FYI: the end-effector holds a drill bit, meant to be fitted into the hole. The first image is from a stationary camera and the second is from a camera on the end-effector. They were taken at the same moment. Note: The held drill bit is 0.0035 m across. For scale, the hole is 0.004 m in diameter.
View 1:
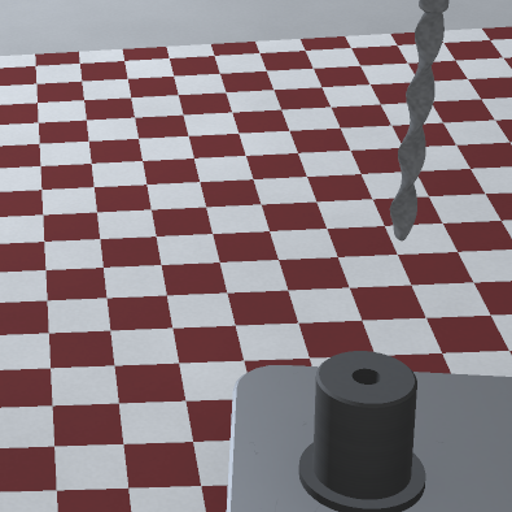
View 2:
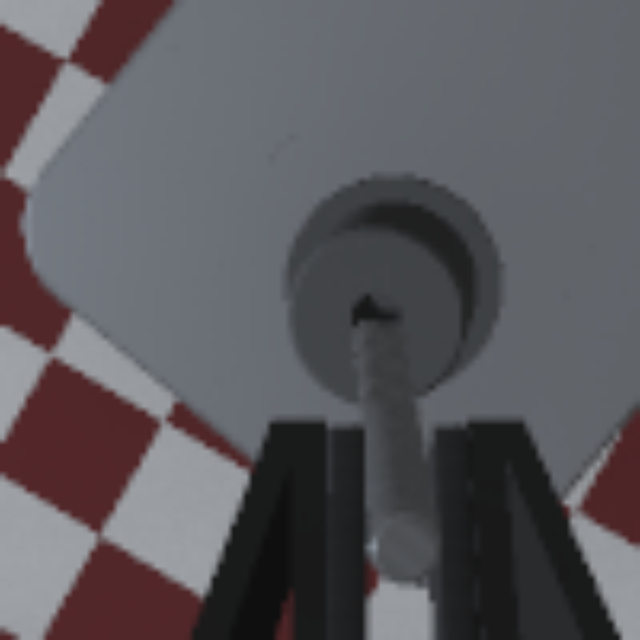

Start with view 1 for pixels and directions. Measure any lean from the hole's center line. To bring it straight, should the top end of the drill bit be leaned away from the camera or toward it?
Lean it 4 degrees away from the camera.
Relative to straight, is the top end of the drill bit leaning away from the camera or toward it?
It leans 4 degrees toward the camera.
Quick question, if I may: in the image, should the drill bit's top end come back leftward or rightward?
It should come back 4° leftward.
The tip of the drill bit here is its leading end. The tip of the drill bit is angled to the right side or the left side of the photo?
It is angled to the left side.
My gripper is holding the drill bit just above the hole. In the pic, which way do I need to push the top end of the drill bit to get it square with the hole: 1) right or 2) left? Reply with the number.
2
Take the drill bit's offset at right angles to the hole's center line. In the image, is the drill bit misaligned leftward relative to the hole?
No
